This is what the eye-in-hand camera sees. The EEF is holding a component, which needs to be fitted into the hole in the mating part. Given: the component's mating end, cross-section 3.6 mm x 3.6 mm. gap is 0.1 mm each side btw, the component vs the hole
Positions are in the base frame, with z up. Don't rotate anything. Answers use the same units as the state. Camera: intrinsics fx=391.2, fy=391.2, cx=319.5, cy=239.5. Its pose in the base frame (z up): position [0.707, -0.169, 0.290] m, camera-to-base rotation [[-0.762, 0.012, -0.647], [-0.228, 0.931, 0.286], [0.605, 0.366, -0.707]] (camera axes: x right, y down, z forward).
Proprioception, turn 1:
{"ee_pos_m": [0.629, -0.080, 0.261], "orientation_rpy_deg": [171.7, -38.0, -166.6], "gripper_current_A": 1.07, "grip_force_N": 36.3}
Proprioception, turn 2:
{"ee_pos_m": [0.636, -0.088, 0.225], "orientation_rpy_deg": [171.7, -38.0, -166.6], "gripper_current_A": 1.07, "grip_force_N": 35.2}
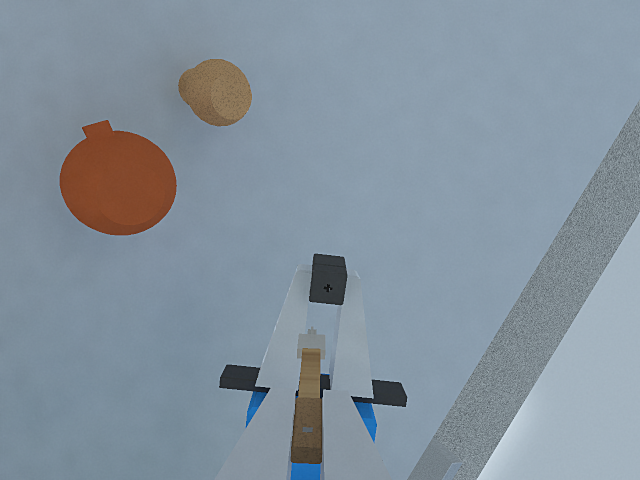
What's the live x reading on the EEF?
0.636 m
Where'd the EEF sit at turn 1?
[0.629, -0.080, 0.261]
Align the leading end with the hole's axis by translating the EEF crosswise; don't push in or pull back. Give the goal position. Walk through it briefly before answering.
Now at [0.636, -0.088, 0.225]
Move by [-0.003, -0.012, 0.003]
x: 0.636 - 0.003 = 0.633
y: -0.088 - 0.012 = -0.100
z: 0.225 + 0.003 = 0.228
So: [0.633, -0.100, 0.228]
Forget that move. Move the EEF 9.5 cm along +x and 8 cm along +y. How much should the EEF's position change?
[0.095, 0.080, 0.000]
